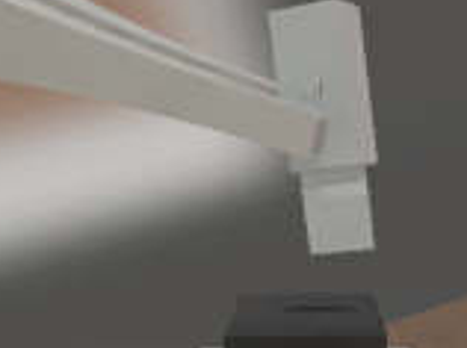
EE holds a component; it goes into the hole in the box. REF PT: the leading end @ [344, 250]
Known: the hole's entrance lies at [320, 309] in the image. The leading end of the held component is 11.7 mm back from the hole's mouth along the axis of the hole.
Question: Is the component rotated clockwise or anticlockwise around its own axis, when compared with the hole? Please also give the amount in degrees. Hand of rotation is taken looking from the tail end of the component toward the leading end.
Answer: 25.3° clockwise

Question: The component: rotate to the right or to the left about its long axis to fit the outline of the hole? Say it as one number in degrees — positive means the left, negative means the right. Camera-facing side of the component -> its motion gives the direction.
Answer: -25.3

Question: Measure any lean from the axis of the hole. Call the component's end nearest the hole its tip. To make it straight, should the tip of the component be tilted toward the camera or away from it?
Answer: The tip should be tilted 4.8° away from the camera.

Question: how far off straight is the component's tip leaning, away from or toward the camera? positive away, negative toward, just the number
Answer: -4.8°
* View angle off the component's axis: 86.4°
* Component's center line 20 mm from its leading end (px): [331, 148]

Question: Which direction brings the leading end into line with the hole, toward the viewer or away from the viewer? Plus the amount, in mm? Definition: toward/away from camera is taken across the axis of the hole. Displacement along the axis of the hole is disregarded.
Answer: Can't tell exactly from this view: probably between 4.0 mm toward and 8.0 mm away. I'd look again from closer, or from another side.
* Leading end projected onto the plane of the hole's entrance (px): [344, 308]
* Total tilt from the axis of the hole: 8.9°
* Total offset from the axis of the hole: 5.1 mm
